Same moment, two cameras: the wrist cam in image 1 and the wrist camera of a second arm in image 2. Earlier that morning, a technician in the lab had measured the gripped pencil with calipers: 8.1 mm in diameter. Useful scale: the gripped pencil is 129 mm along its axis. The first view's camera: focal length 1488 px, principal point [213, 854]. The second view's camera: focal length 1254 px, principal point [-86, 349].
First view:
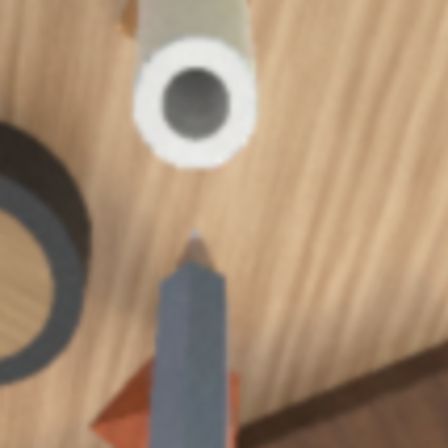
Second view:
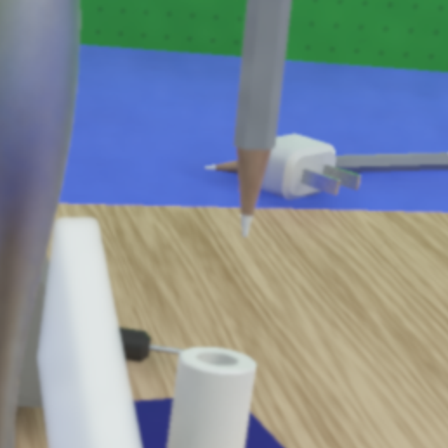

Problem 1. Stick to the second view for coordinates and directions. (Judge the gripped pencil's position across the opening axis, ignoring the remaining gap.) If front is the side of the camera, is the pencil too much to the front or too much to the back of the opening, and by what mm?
Too much to the front, 4 mm.

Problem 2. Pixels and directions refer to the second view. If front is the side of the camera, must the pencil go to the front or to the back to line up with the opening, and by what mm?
To the back, 4 mm.

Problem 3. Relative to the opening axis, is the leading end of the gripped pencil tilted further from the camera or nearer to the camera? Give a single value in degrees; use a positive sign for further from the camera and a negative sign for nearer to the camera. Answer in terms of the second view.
0

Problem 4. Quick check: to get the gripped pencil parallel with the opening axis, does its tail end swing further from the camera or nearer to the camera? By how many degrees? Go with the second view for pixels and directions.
0°
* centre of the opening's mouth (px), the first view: [195, 104]
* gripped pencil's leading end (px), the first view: [196, 232]
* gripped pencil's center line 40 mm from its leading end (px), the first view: [191, 391]
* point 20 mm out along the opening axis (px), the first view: [197, 163]
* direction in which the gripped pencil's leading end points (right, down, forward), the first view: [0.00, -0.69, 0.72]
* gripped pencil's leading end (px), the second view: [244, 236]
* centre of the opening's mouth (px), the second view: [217, 358]
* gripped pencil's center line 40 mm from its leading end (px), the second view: [265, 33]
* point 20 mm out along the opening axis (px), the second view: [229, 268]
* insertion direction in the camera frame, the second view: [-0.05, 0.94, 0.33]
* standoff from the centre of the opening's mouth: 28 mm
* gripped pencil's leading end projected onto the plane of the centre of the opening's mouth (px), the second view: [226, 366]
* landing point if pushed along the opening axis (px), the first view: [194, 144]
